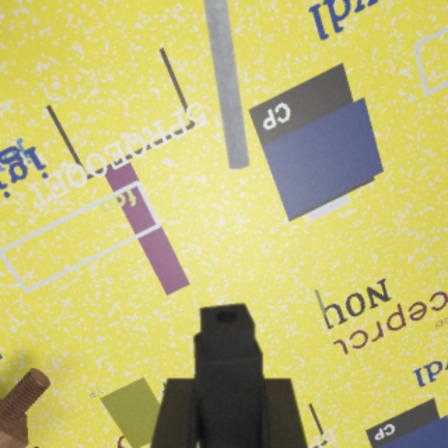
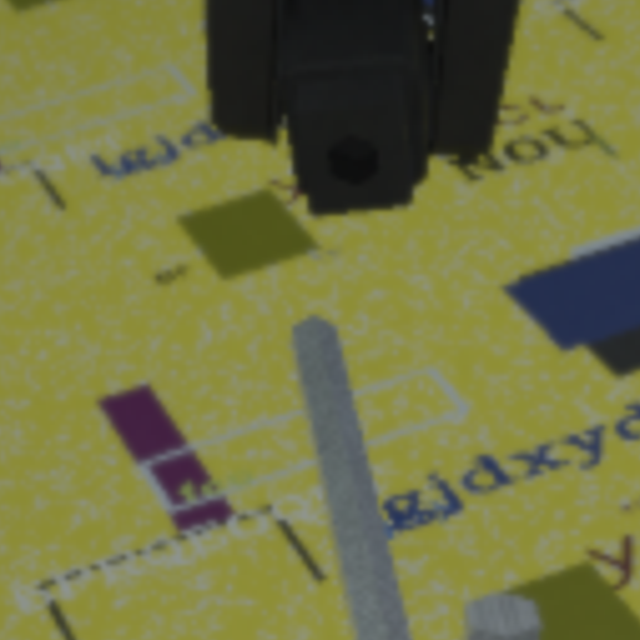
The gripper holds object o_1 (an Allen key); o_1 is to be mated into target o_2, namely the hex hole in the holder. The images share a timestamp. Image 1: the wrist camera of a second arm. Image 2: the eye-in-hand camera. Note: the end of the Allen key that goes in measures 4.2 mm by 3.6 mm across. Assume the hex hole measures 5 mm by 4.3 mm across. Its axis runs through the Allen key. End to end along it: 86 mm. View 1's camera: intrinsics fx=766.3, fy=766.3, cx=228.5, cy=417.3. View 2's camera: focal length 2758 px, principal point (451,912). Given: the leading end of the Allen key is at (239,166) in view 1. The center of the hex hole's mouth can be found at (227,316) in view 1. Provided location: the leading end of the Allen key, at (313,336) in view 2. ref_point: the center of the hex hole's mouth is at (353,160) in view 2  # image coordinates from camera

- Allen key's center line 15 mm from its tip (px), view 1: (226,75)
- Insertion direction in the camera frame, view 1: [0.01, 0.81, 0.59]
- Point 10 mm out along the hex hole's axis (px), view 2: (351,212)
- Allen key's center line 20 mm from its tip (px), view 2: (342,464)
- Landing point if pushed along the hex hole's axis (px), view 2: (323,175)
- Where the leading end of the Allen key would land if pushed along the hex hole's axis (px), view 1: (240,312)
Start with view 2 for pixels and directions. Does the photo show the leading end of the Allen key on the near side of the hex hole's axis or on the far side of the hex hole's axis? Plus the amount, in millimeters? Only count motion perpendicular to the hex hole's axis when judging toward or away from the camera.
1.6 mm to the far side
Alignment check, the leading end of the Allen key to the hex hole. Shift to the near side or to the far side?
Near side
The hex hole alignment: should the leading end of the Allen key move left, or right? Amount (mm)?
2.6 mm right
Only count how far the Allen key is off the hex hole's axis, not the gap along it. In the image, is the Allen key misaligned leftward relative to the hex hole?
Yes
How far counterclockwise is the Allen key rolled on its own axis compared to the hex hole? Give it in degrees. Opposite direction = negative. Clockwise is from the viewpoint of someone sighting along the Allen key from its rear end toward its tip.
-10
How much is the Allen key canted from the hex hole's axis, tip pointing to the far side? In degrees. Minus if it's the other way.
1
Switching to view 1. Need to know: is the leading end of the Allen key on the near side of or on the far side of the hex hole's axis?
Far side
